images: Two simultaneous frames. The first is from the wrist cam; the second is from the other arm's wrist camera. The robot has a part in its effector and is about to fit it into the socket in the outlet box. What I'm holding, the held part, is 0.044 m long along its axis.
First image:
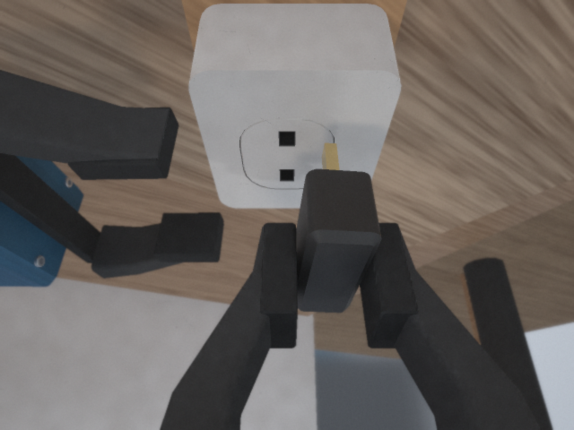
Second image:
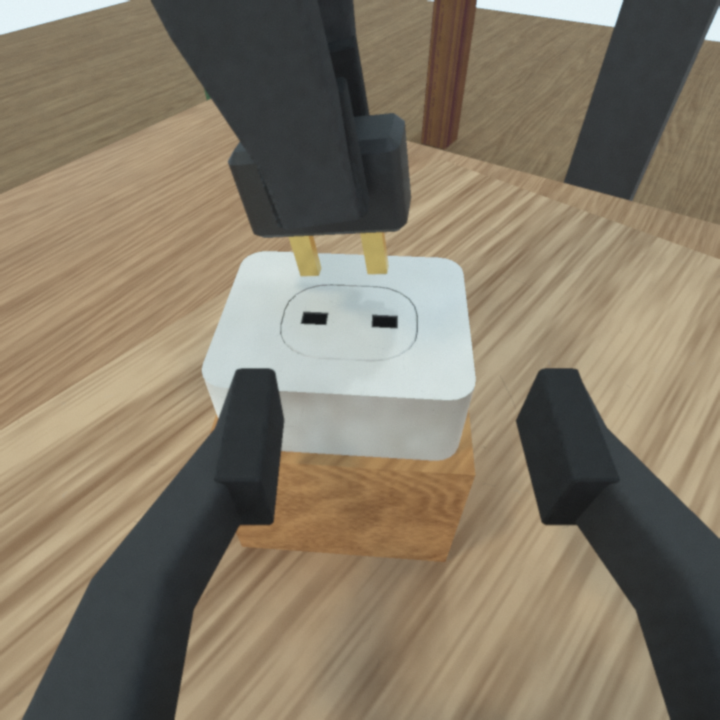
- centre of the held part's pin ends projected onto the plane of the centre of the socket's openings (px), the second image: (344, 292)
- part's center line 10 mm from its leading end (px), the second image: (338, 246)

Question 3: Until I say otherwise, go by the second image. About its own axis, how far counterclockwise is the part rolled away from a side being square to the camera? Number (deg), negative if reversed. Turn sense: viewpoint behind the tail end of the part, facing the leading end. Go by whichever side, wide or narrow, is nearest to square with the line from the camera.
-18
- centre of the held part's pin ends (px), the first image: (323, 172)
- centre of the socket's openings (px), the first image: (287, 158)
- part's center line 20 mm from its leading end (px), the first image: (327, 216)

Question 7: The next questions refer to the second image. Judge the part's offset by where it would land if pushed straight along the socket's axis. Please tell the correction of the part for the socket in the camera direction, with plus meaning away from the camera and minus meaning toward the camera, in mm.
-13.3 mm

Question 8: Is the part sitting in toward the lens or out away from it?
out
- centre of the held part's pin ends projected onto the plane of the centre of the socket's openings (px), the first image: (322, 154)
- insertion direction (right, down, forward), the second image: [0.01, 0.67, 0.74]
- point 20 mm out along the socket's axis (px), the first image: (287, 204)
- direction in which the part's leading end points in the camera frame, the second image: [0.16, 0.67, 0.72]

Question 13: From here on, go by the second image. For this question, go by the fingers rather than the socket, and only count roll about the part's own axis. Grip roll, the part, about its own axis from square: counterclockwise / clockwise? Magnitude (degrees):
clockwise, 5°
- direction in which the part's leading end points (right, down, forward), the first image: [0.00, -0.79, 0.62]

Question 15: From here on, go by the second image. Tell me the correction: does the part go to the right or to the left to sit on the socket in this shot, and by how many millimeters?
To the right, 1.3 millimeters

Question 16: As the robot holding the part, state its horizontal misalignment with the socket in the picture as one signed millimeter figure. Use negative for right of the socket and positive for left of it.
+1.3 mm
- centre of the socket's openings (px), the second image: (349, 319)

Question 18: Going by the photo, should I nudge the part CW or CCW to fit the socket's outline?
Nudge it 5° CCW.

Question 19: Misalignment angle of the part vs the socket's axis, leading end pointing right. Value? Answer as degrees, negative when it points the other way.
9

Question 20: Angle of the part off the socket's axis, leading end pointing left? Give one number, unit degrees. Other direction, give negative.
-9
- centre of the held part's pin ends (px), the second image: (344, 272)

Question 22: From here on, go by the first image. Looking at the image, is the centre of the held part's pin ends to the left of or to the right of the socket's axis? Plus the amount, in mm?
right, 13.2 mm
